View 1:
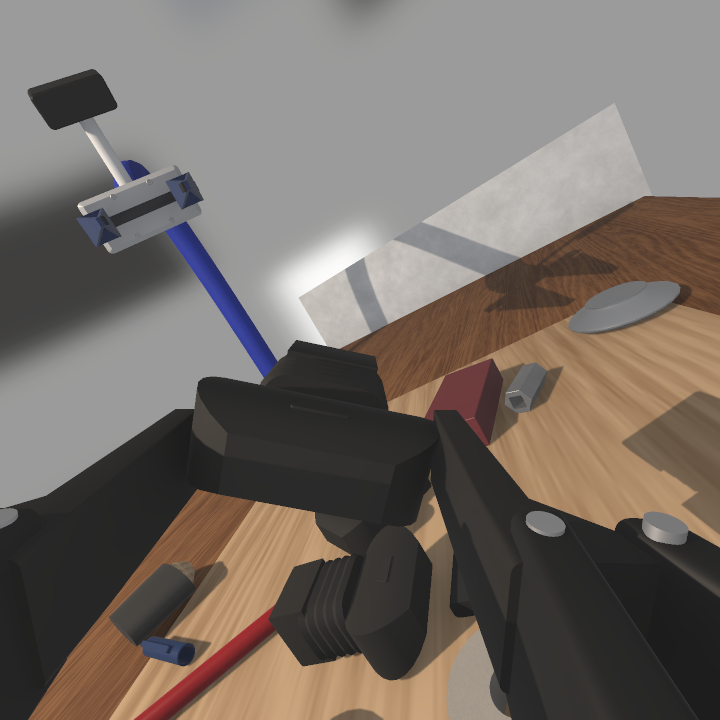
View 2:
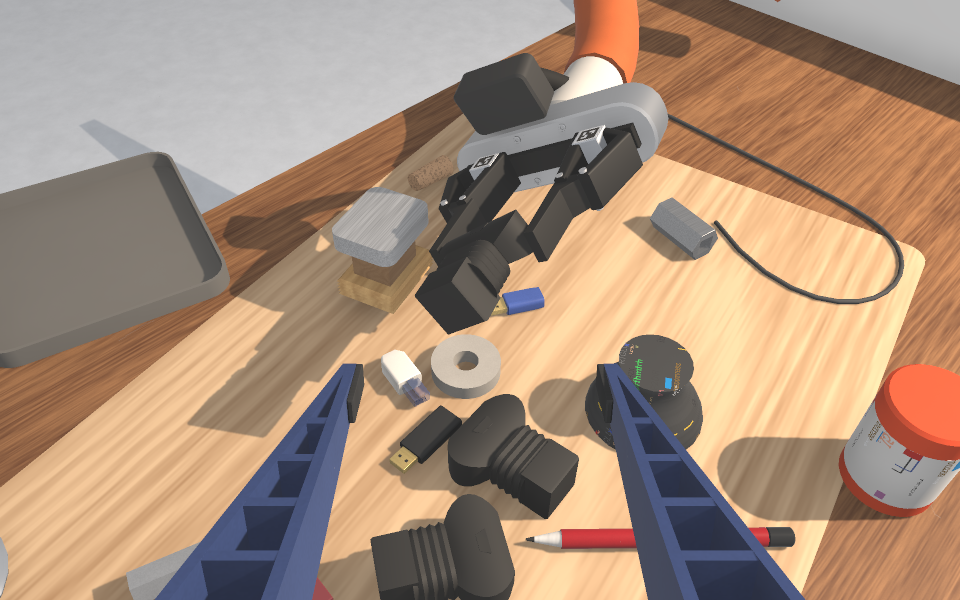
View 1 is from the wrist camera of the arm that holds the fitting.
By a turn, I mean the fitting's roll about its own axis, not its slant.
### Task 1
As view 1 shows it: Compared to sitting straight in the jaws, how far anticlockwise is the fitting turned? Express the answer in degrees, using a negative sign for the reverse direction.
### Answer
-12.1
